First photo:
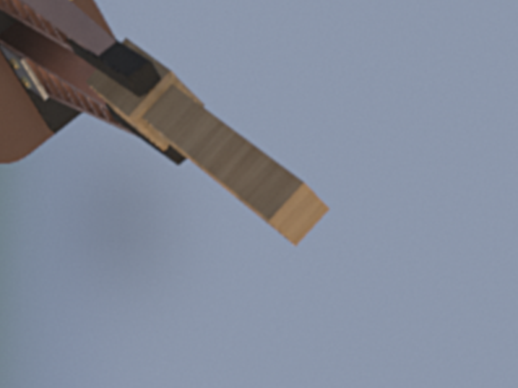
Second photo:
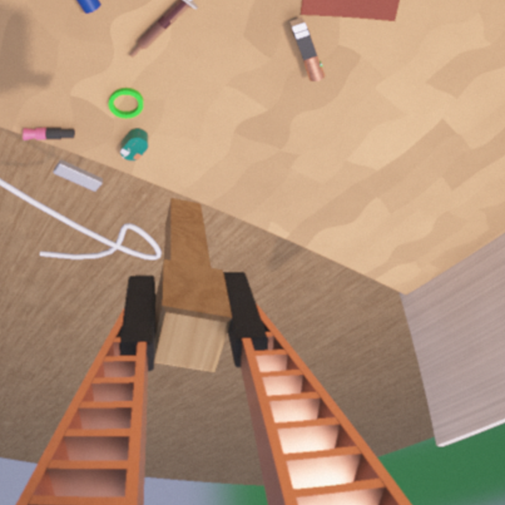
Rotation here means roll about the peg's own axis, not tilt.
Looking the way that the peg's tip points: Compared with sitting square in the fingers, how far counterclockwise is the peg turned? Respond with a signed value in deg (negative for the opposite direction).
-13
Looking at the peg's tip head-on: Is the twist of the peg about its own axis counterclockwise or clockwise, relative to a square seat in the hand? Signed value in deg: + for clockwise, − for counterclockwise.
-13
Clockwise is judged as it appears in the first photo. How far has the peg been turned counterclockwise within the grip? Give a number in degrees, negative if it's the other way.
13
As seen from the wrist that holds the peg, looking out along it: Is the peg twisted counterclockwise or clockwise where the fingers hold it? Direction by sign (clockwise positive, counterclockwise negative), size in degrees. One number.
13
